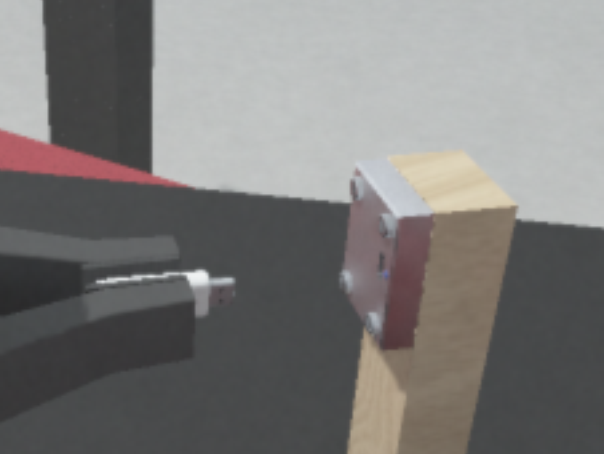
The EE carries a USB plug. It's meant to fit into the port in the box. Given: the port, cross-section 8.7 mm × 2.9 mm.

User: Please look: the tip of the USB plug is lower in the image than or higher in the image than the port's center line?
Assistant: Lower
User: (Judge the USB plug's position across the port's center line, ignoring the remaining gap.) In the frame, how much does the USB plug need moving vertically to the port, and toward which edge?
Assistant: 2.6 mm, toward the top edge
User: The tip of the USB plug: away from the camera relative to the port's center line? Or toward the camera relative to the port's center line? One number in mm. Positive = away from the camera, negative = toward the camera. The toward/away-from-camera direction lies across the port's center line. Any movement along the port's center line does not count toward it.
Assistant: +2.1
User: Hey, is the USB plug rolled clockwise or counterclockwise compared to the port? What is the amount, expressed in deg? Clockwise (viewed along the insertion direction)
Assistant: Hard to tell from this view: somewhere between 23° clockwise and 16° counterclockwise. A closer look or another angle would help.
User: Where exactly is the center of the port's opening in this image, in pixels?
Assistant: (380, 266)
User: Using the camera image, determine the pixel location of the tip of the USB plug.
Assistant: (232, 291)
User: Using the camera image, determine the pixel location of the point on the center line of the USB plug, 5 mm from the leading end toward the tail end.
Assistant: (213, 292)
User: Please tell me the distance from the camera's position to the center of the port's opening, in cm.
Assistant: 28.6 cm
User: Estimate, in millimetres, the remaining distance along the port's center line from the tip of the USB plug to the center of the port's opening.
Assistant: 40.1 mm
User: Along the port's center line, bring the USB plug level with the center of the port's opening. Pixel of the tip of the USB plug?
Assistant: (378, 276)
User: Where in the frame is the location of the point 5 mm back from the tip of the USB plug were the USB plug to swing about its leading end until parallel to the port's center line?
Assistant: (213, 293)
